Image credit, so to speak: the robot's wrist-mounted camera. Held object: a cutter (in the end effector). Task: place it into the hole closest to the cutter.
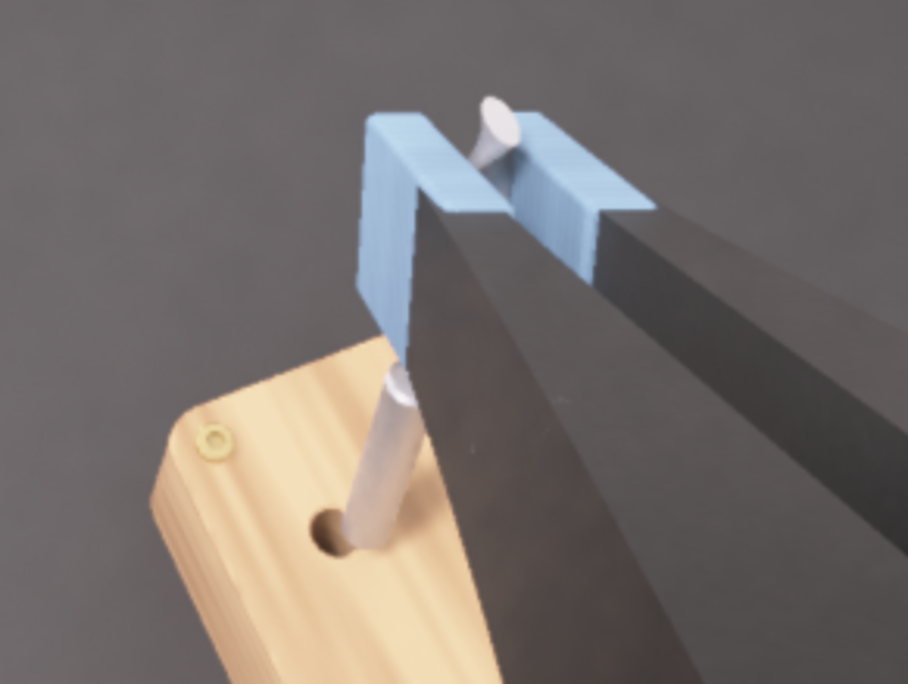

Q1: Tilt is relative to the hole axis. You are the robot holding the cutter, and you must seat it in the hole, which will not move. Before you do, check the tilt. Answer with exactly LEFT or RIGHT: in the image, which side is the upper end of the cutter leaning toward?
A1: LEFT
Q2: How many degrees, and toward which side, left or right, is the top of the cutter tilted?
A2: 2 degrees, left
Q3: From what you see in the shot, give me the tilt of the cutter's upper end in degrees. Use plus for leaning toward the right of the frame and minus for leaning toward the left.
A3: -2°
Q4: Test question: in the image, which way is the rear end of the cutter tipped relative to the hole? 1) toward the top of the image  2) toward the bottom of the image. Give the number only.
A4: 1
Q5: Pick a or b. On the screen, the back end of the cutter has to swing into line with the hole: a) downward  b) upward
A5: a
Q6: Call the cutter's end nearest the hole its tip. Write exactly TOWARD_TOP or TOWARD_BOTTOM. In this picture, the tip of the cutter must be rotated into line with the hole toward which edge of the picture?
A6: TOWARD_TOP
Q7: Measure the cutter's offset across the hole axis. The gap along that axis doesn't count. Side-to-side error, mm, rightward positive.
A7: 3 mm
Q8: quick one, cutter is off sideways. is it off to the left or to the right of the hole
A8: to the right
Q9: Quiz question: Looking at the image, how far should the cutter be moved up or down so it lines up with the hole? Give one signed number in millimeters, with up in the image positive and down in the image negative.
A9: +1 mm
